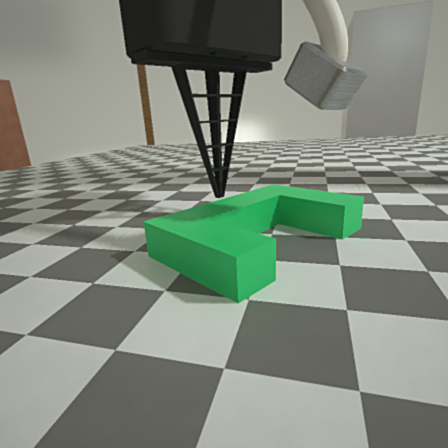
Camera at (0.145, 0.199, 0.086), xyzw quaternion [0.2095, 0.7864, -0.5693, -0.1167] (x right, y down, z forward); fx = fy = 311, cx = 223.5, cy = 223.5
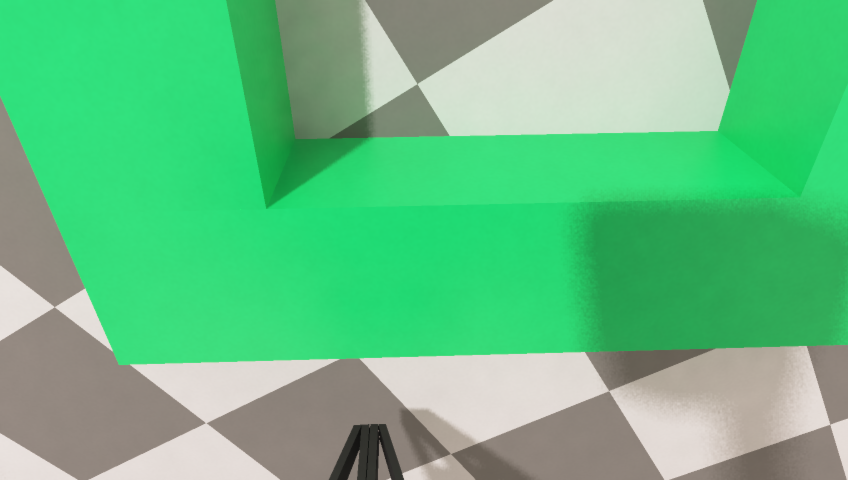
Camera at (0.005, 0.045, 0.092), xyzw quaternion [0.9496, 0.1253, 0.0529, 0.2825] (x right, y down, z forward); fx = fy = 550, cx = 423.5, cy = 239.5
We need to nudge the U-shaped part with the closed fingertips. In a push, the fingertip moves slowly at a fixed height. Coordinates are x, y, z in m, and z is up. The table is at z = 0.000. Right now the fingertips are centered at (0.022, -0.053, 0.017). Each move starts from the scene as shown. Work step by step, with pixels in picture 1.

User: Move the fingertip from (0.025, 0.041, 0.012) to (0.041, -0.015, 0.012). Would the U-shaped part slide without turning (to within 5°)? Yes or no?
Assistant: Center of mass: (252, 222)
Path: (279, 231) to (220, 215)
Looking along the push, its line passes 0.001 m left of the center of mass.
That leaves almost no lever to turn it.
Answer: Yes

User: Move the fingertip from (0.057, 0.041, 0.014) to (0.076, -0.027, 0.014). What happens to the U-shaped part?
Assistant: Center of mass: (252, 222)
Path: (238, 238) to (173, 217)
Looking along the push, its line passes 0.031 m left of the center of mass.
Pushing on the left turns it clockwise.
Answer: It slides, and turns clockwise by about 30° (seen from above).
